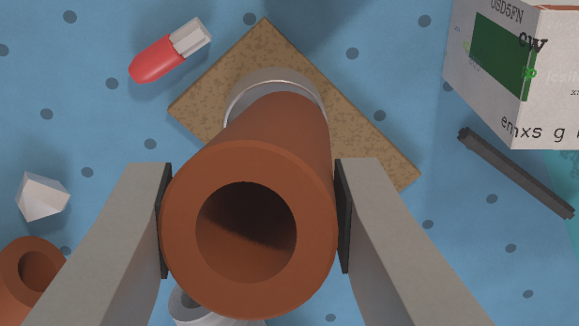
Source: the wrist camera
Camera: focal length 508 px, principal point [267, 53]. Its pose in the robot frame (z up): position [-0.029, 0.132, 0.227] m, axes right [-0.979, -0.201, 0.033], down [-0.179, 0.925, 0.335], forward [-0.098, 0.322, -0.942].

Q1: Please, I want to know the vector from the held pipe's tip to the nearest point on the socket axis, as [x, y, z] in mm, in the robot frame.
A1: [3.1, 0.6, 0.0]
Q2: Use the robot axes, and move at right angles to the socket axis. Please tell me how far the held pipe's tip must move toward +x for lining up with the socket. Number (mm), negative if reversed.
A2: 3
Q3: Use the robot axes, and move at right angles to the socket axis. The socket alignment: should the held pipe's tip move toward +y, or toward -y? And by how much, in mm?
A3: +y, 1 mm
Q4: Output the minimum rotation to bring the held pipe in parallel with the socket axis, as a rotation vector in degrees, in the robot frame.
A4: [-16, -11, 0]
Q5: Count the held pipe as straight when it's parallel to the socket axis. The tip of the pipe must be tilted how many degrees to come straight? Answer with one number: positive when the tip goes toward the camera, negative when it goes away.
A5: +19°
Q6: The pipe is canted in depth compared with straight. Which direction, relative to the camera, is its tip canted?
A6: Away from the camera
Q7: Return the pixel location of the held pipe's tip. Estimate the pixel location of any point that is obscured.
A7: [283, 136]
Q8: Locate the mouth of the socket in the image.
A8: [275, 128]
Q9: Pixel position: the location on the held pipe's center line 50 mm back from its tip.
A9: [272, 163]
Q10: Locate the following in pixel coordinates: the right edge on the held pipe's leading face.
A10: [329, 132]
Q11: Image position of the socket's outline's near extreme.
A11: [270, 83]
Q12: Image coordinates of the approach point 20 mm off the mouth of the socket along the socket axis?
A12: [278, 151]
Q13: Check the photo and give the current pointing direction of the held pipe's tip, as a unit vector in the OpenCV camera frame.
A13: [0.11, -0.02, 0.99]
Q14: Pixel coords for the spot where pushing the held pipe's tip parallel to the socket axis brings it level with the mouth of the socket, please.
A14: [282, 129]
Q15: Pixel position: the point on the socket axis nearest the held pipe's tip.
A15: [276, 136]
